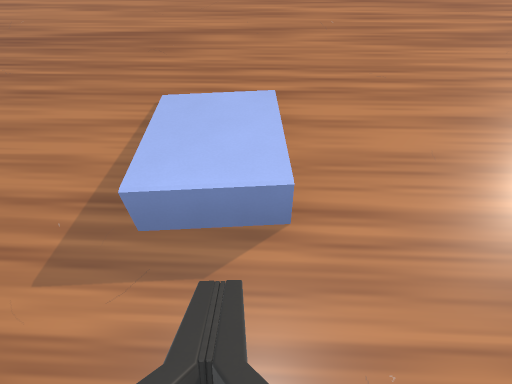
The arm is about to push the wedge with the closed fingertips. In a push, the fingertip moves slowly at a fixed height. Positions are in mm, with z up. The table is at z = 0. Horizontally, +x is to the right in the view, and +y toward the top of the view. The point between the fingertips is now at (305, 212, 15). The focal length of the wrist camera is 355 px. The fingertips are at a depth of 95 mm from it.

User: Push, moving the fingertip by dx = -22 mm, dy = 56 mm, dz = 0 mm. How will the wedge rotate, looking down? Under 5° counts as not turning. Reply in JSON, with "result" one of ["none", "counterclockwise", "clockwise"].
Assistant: {"result": "clockwise"}

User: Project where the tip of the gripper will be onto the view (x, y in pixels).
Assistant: (172, 165)

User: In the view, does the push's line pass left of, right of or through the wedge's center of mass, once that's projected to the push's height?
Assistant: Left of it

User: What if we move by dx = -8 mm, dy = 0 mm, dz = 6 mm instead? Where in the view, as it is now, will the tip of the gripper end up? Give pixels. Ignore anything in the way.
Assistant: (189, 309)
